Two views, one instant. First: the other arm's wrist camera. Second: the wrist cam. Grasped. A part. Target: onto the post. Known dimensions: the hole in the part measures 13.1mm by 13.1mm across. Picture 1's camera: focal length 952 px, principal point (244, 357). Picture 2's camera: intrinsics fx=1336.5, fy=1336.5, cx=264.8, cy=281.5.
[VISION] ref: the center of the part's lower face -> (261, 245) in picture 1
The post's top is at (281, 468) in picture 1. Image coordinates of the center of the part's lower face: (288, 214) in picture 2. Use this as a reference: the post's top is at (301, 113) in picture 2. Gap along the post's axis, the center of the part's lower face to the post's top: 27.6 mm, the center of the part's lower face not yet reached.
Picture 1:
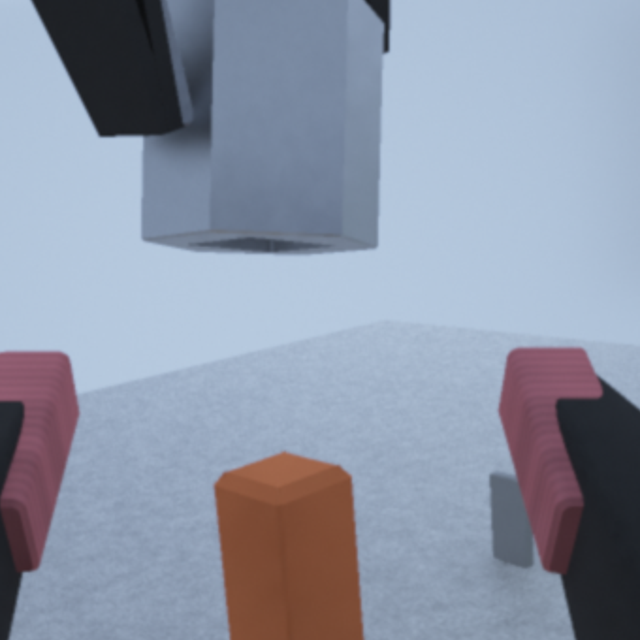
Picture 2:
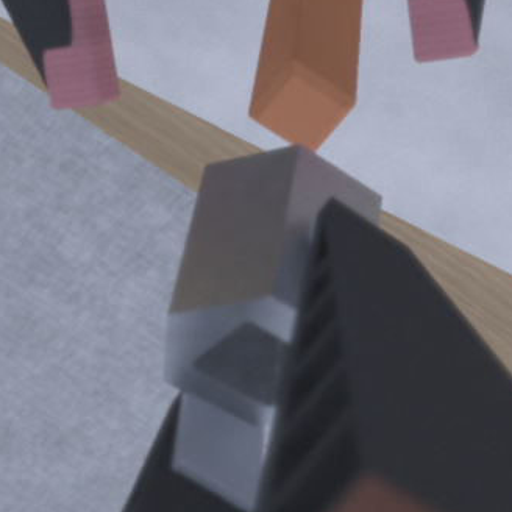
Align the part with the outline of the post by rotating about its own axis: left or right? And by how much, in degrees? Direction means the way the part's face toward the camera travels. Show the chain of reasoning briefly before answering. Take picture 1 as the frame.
Across its leading end, its midline runs from (173, 237) to (338, 252)
Matched to the post, that would run from (176, 236) to (334, 252)
So it's rolled about 3° left
So: Right, 3°

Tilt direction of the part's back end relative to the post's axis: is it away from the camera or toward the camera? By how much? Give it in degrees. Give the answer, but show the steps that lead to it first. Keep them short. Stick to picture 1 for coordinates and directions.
If it were straight, the part would be seen about 85° from end-on
It's seen about 95° from end-on
Its back end leans 95 - 85 = 10° away from the camera, so its leading end points toward the camera
So: Away, 10°

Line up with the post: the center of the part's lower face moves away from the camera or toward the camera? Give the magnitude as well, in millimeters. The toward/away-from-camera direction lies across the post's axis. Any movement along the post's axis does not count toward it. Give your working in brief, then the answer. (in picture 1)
Picture 1: leading end at (261, 245), post at (281, 468)
Picture 2: leading end at (288, 214), post at (301, 113)
Let g be the gap along the axis, d the offset away from picture 1's camera, and s the offset to the right in picture 1
s ≈ 0.0 mm
In picture 1 it looks 26.1 mm out along the axis: 0.95 g + 0.31 d = 26.1
In picture 2 it looks 14.0 mm out along the axis: 0.51 g + 0.8 d + 0.3 s = 14.0
Solving: g = 27.5 mm, d = 0.0 mm
So: 0.0 mm

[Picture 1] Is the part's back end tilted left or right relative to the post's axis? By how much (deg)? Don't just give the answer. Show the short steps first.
Leading end at (261, 245)
20 mm back along its center line: (265, 74)
If it were straight, that would be at (245, 68)
The difference has a component of 19.5 px right
At about 8.69 px/mm, that's 19.5 / 8.69 = 2.2 mm
Its back end leans asin(2.2 / 20) = 6° that way, so its leading end points left
So: Right, 6°

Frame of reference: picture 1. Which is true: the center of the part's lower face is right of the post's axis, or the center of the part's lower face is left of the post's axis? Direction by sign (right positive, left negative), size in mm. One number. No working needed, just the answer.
0.0

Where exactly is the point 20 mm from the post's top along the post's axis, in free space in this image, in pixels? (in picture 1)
(266, 308)

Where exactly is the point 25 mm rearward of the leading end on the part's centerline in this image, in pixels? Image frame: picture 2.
(261, 355)

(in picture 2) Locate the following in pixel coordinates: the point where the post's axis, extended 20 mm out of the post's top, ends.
(291, 184)

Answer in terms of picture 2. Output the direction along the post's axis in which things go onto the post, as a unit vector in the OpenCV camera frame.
[0.09, -0.61, 0.79]

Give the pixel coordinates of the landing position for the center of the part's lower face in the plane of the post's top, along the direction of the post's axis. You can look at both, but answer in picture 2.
(301, 112)

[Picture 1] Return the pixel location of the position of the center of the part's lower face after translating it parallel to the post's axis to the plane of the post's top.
(281, 468)
